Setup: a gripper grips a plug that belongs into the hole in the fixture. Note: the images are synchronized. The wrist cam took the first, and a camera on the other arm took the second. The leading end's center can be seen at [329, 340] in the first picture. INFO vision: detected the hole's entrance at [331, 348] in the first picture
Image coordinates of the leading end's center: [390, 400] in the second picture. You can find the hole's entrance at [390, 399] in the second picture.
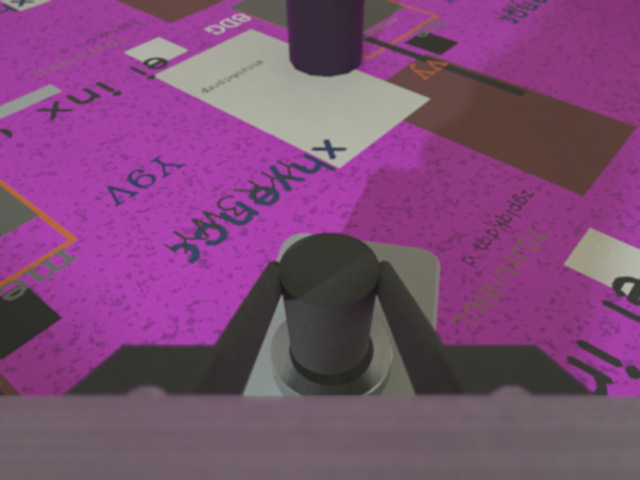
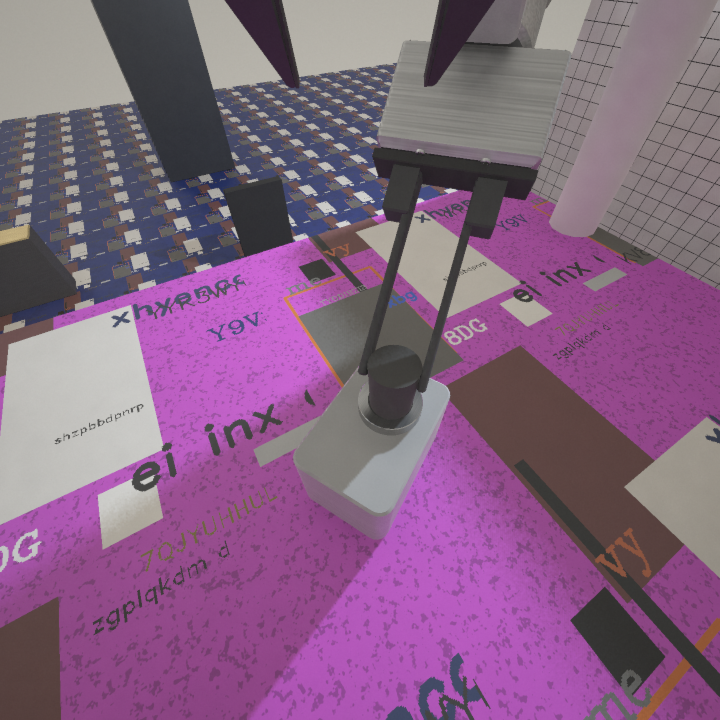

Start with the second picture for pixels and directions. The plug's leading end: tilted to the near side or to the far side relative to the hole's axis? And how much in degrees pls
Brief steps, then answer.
Leading end at [390, 400]
30 mm back along its center line: [394, 372]
If it were straight, that would be at [394, 372]
The difference has a component of 0.0 px to the far side
At about 1.47 px/mm, that's 0.0 / 1.47 = 0.0 mm
Its tail end leans asin(0.0 / 30) = 0° that way
Answer: 0°
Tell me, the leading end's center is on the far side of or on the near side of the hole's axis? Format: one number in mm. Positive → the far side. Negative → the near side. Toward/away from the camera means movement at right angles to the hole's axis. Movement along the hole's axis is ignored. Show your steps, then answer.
The second picture: leading end at [390, 400], hole at [390, 399]
The first picture: leading end at [329, 340], hole at [331, 348]
Let g be the gap along the axis, d the offset away from the second picture's camera, and s the offset to the right in the second picture
s ≈ 0.4 mm
In the second picture it looks -0.5 mm out along the axis: 0.53 g + 0.85 d = -0.5
In the first picture it looks 2.5 mm out along the axis: 0.57 g - 0.8 d - 0.17 s = 2.5
Solving: g = 2.0 mm, d = -1.8 mm
Answer: -1.8
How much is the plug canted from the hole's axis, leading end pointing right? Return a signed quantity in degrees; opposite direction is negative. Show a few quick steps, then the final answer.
Leading end at [390, 400]
30 mm back along its center line: [394, 372]
If it were straight, that would be at [394, 372]
The difference has a component of 0.0 px right
At about 1.83 px/mm, that's 0.0 / 1.83 = 0.0 mm
Its tail end leans asin(0.0 / 30) = 0° that way
Answer: 0
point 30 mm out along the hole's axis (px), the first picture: [331, 289]
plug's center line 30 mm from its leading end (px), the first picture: [329, 280]
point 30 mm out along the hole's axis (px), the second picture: [393, 371]
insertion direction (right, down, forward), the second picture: [0.00, 0.63, 0.78]
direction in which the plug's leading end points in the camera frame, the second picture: [0.00, 0.63, 0.78]
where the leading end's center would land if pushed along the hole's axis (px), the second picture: [390, 402]
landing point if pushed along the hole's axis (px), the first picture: [329, 344]
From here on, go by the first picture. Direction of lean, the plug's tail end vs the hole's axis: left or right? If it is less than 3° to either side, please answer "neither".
neither
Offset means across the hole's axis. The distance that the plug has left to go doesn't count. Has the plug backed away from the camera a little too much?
Yes
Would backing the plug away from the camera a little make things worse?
Yes
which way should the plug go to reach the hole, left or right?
right
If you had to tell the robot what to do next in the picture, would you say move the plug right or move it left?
I'd say move it right.
